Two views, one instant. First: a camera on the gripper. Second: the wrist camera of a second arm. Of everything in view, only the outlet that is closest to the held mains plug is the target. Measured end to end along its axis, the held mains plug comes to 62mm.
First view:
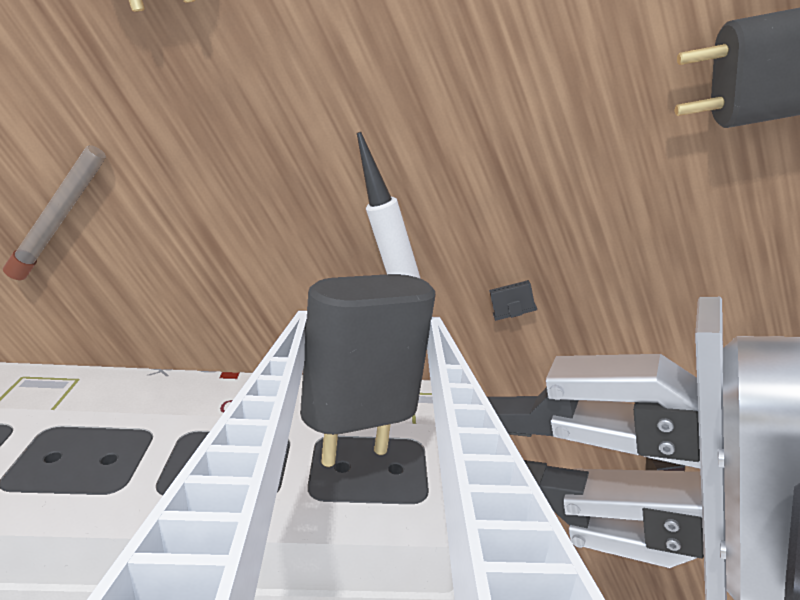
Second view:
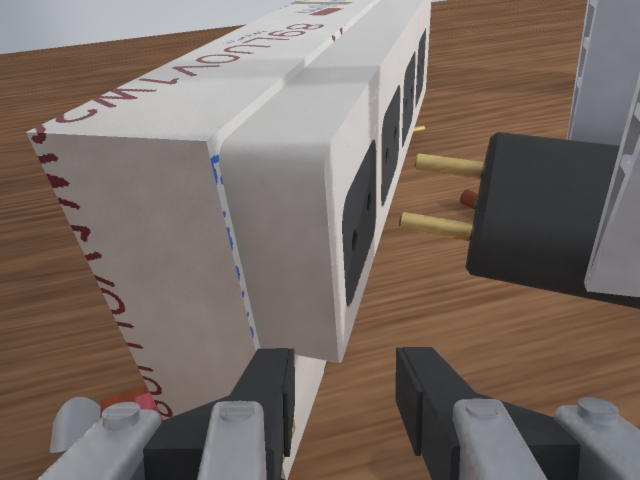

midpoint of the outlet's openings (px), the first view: [369, 467]
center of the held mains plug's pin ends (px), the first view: [354, 457]
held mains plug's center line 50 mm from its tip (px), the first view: [370, 322]
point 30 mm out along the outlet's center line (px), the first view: [373, 398]
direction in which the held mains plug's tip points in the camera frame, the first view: [-0.12, 0.92, 0.38]
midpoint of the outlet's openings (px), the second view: [362, 220]
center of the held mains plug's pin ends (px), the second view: [408, 189]
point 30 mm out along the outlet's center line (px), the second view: [479, 231]
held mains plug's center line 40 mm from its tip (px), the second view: [576, 216]
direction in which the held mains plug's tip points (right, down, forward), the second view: [-0.94, -0.19, 0.28]
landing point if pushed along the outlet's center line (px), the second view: [365, 186]
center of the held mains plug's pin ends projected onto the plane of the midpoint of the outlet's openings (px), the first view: [353, 482]
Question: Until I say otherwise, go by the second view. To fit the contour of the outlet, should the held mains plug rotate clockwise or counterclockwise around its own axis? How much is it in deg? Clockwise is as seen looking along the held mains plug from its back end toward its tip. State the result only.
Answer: clockwise, 25°
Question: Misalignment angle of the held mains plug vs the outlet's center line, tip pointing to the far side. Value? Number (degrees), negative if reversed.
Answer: 1
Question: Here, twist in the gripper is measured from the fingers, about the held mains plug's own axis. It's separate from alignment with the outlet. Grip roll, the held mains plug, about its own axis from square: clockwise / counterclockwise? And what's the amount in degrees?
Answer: counterclockwise, 26°
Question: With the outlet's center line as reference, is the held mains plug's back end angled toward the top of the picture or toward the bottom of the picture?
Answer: down
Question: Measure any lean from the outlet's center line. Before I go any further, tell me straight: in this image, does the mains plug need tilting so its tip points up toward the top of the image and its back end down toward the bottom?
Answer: No
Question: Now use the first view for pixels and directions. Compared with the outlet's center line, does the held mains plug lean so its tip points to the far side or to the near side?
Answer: near side
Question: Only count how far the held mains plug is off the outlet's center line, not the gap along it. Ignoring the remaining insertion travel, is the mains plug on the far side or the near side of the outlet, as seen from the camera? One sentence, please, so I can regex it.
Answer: It is on the near side.
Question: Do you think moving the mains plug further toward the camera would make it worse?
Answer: Yes
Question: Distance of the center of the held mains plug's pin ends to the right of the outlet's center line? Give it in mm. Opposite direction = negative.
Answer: -5.1
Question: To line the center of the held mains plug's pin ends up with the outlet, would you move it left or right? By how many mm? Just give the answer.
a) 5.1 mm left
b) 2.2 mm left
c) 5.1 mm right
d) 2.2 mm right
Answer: c
